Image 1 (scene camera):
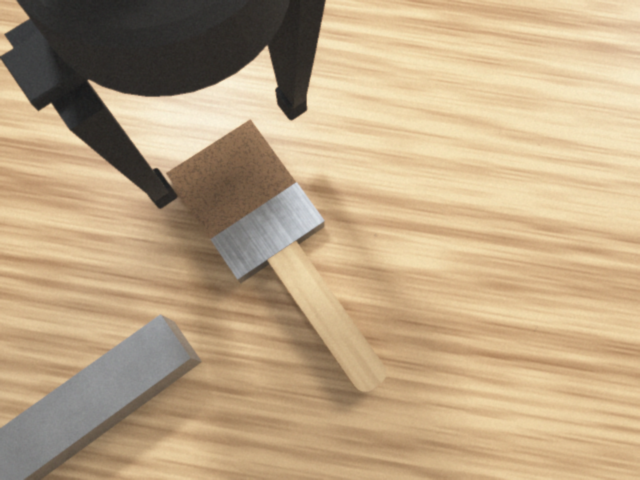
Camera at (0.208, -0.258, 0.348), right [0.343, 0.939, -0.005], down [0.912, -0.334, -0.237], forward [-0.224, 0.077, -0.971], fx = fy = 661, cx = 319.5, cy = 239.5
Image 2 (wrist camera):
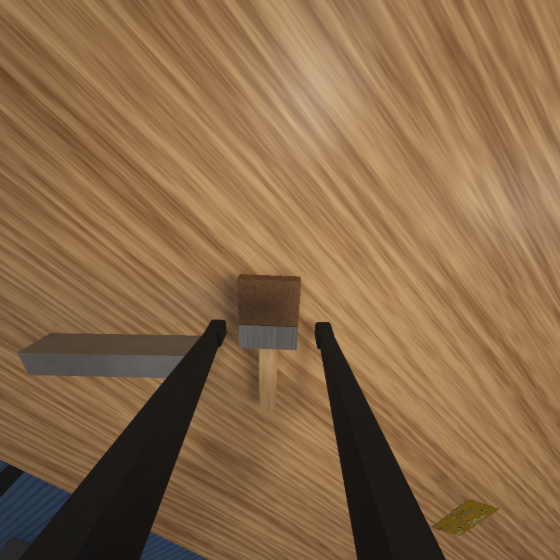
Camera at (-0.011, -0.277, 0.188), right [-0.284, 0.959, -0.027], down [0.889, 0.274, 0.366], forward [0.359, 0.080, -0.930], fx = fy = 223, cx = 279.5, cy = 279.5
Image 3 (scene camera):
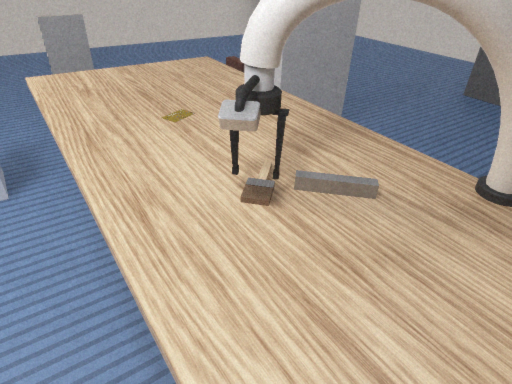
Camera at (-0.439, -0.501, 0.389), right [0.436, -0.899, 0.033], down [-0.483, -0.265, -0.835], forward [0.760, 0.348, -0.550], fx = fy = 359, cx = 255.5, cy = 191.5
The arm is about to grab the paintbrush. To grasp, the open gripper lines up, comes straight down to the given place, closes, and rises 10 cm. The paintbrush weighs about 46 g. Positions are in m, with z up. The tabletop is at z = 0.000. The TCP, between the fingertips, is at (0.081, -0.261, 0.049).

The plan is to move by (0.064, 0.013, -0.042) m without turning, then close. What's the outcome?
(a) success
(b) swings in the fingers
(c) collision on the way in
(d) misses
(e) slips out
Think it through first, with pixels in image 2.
Open fingertips: (236, 358) and (300, 359)
Their height above the table: 0.007 m
Way in: clear.
The fingers overlap it by 0.005 m from their tips.
Width at the pads: 0.017 m
Once gripped, the pads press on it head-on.
Weight: about 46 g
Center of mass: (268, 337), 0.026 m horizontally from the middle of where it's gripped
The pads can hold that.
Answer: a

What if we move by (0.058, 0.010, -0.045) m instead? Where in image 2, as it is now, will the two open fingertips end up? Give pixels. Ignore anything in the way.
(235, 350) and (299, 352)

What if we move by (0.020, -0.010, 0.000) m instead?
(208, 344) and (293, 346)
